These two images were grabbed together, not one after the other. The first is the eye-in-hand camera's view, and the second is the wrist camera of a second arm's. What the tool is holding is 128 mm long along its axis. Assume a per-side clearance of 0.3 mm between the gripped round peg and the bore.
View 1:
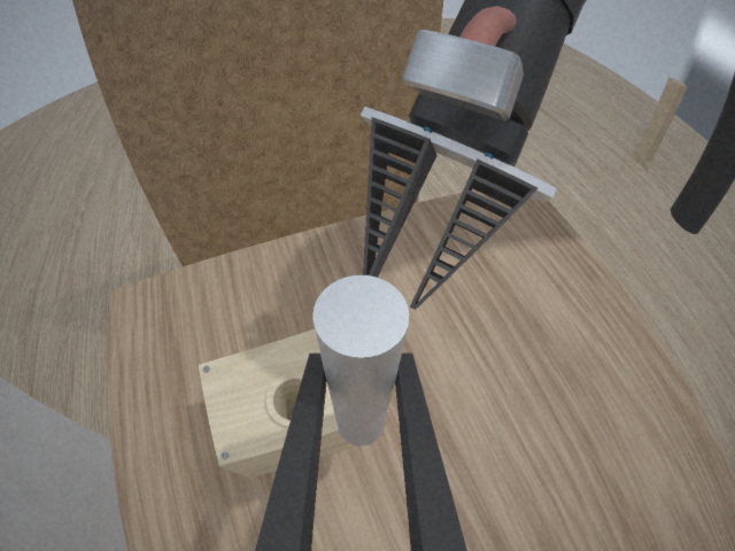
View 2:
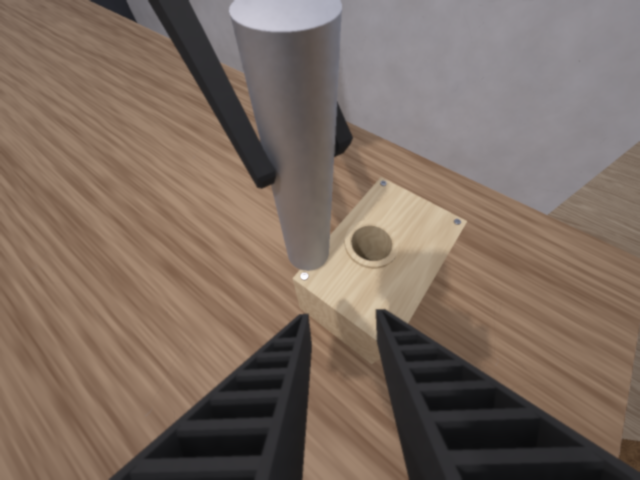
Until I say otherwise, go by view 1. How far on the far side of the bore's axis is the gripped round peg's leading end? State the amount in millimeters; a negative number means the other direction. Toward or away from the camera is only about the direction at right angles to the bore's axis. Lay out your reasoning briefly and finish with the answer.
View 1: lower end at [360, 424], bore at [294, 398]
View 2: lower end at [308, 251], bore at [371, 241]
Let g be the gap along the axis, d the offset away from view 1's camera, and s the offset to the right in view 1
s ≈ 34.2 mm
In view 1 it looks -31.7 mm out along the axis: 0.35 g + 0.92 d - 0.2 s = -31.7
In view 2 it looks -19.0 mm out along the axis: 0.53 g - 0.28 d - 0.8 s = -19.0
Solving: g = 1.2 mm, d = -27.5 mm
Answer: -27.5
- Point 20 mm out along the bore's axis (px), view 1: [289, 388]
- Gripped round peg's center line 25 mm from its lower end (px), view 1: [360, 412]
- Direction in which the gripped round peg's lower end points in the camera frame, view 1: [-0.02, 0.61, 0.80]
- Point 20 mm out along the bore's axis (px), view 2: [377, 225]
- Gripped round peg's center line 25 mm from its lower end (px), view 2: [306, 231]
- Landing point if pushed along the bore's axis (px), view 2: [308, 252]
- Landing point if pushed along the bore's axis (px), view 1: [360, 424]
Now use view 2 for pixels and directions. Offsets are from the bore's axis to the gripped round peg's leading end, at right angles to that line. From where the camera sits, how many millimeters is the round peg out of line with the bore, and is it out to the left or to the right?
41.5 mm, to the left
